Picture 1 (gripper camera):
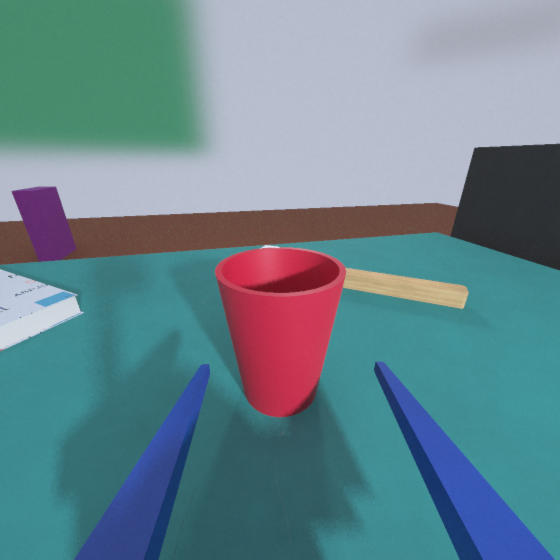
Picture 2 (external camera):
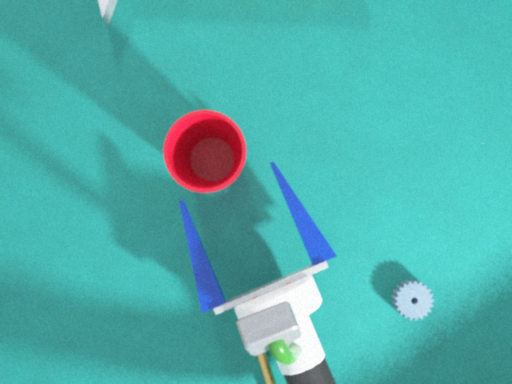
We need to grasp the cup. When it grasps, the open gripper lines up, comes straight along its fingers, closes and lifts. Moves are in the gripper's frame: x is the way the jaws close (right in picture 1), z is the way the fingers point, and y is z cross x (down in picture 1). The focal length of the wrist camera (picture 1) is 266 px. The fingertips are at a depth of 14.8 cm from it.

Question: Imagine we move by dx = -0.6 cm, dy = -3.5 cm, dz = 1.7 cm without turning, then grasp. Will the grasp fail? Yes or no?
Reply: No

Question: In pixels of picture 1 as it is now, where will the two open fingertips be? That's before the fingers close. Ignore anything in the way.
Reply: (198, 298) and (362, 296)

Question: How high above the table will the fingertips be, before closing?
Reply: 7.9 cm

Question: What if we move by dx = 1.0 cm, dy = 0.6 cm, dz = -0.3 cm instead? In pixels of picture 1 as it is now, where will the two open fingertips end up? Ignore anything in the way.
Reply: (228, 379) and (393, 377)

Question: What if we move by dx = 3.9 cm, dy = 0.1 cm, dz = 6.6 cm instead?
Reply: (277, 308) and (393, 307)
